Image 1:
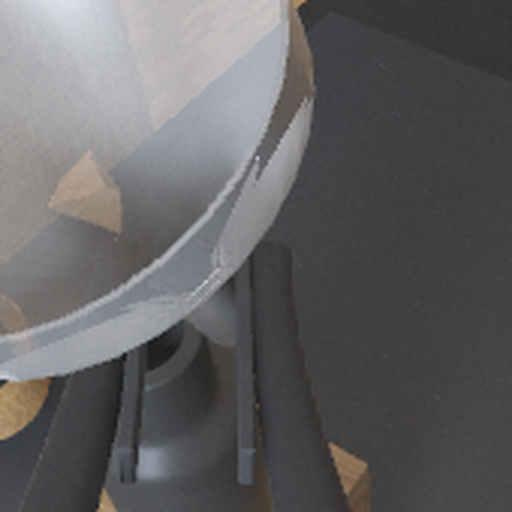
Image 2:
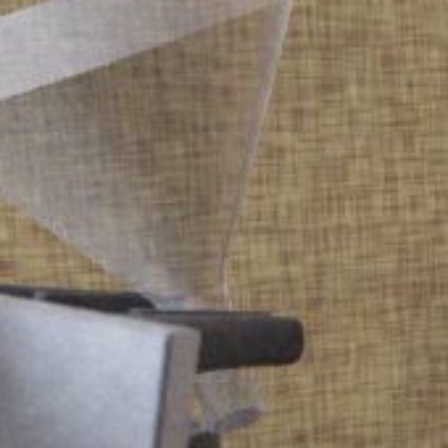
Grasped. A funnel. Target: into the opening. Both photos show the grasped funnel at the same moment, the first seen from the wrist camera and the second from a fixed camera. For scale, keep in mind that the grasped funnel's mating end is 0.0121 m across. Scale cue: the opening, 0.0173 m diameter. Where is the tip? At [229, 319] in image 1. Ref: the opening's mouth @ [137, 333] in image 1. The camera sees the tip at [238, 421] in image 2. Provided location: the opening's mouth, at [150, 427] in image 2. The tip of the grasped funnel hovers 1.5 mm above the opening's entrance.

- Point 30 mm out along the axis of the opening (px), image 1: [98, 225]
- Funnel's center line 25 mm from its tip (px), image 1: [175, 259]
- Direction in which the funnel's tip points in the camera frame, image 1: [0.35, 0.44, 0.83]
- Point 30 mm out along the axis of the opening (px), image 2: [134, 250]
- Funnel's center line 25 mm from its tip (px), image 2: [185, 280]
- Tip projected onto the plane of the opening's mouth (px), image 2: [238, 430]
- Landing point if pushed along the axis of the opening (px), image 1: [230, 324]
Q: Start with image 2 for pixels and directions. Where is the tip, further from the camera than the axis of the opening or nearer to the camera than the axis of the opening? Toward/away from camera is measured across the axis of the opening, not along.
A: Nearer
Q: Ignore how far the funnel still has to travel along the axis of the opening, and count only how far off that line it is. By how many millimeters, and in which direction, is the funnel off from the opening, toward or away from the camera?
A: 8.1 mm toward the camera
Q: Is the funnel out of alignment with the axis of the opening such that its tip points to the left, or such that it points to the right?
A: Right
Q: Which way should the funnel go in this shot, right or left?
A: It should go left.
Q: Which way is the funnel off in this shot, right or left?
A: It's off to the right.
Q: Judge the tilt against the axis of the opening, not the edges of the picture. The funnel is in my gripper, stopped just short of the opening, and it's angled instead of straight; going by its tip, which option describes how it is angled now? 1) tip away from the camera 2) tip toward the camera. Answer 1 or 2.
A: 1
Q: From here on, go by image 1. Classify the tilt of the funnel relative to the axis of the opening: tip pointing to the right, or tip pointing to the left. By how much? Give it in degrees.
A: 15° right
